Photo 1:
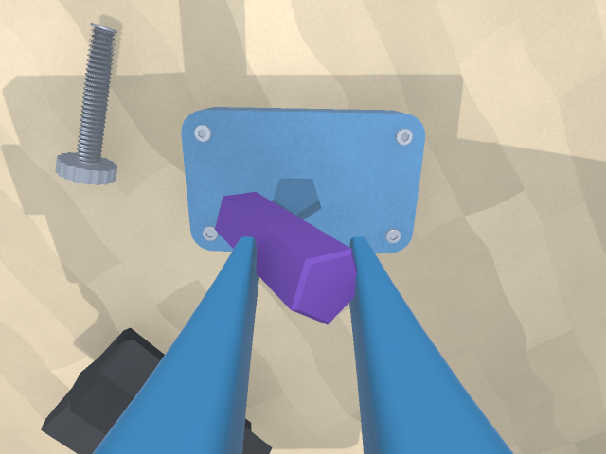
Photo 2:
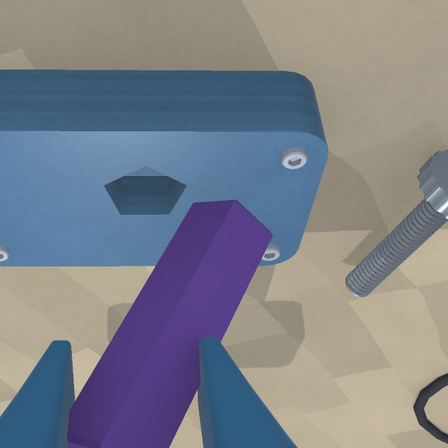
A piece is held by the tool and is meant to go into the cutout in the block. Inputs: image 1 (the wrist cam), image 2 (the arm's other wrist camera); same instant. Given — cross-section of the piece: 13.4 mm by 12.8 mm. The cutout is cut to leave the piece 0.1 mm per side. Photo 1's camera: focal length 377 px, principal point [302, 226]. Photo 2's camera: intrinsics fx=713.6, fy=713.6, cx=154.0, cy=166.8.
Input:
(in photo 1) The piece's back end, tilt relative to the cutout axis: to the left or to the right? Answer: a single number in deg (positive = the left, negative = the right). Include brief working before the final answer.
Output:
Tip at [240, 215]
30 mm back along its center line: [296, 261]
If it were straight, that would be at [214, 272]
The difference has a component of 77.1 px to the right
At about 5.68 px/mm, that's 77.1 / 5.68 = 13.6 mm
Its back end leans asin(13.6 / 30) = 27° that way, so its tip points to the left
So: -27

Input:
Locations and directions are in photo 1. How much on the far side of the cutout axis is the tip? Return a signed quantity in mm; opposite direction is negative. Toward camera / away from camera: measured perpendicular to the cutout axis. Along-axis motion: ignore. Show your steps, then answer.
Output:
Photo 1: tip at [240, 215], cutout at [296, 199]
Photo 2: tip at [233, 223], cutout at [145, 193]
Let g be the gap along the axis, d the offset away from photo 1's camera, and s the offset to the right in photo 1
s ≈ -12.8 mm
In photo 1 it looks 4.3 mm out along the axis: 0.29 g + 0.93 d + 0.21 s = 4.3
In photo 2 it looks 4.8 mm out along the axis: 0.79 g - 0.59 d - 0.16 s = 4.8
Solving: g = 7.4 mm, d = 5.2 mm
So: 5.2

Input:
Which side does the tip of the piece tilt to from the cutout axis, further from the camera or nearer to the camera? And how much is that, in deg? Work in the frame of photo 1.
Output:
9° further
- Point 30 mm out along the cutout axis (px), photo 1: [294, 245]
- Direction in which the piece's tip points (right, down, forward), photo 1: [-0.48, -0.30, 0.82]
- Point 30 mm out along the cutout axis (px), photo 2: [147, 364]
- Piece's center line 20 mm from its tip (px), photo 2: [177, 326]
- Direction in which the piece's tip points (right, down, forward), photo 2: [0.46, -0.69, 0.57]
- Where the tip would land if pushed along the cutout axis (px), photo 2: [229, 186]
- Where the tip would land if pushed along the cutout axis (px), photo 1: [244, 206]
